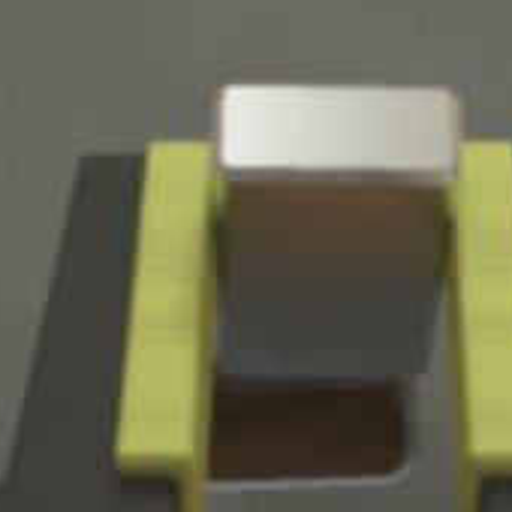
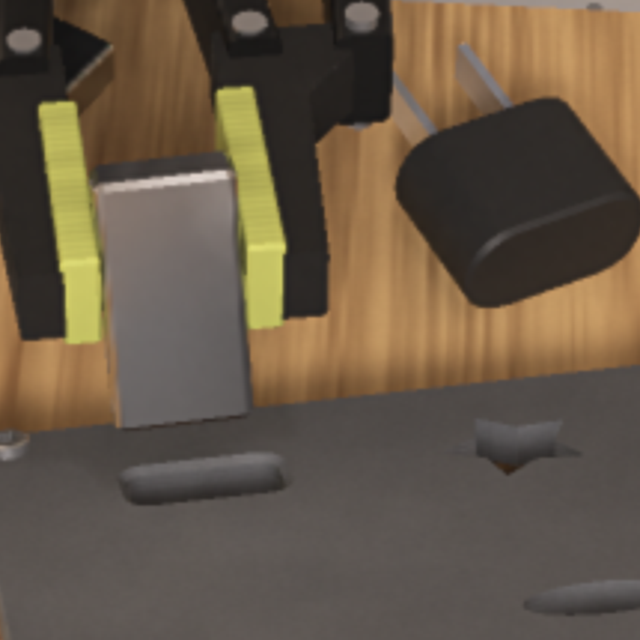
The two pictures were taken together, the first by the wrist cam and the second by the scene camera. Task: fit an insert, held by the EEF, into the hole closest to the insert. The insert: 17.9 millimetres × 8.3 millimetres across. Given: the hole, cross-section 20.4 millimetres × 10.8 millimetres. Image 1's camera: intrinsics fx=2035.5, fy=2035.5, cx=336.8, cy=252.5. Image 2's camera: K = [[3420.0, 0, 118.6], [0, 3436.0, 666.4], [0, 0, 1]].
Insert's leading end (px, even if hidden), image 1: (324, 337)
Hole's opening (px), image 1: (294, 420)
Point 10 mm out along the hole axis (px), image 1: (292, 374)
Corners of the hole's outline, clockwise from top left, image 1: (180, 369), (403, 361), (410, 472), (180, 480)
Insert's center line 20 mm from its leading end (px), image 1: (331, 221)
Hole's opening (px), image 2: (205, 478)
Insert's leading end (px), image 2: (182, 413)
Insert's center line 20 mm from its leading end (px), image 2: (170, 268)
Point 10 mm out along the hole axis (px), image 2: (201, 408)
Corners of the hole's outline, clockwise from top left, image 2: (122, 470), (275, 453), (289, 487), (133, 504)
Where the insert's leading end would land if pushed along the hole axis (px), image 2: (187, 490)
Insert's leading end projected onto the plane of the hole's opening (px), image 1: (324, 388)
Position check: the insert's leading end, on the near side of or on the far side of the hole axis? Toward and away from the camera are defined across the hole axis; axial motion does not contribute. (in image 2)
Near side
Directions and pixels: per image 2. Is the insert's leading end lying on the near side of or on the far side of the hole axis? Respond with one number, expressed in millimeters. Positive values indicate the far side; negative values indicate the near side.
-3.4
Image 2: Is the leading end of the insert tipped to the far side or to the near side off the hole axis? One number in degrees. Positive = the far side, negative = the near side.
1.7
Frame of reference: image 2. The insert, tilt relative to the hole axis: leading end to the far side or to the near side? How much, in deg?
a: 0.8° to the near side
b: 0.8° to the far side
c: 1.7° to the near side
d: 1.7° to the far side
d
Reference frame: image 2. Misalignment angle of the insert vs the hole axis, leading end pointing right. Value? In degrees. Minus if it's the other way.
1.3
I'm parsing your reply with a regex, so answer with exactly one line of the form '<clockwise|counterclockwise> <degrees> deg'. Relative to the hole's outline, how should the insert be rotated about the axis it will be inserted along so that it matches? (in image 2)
counterclockwise 2.4 deg
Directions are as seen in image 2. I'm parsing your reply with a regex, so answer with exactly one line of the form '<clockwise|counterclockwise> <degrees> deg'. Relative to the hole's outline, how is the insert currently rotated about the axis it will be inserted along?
clockwise 2.4 deg
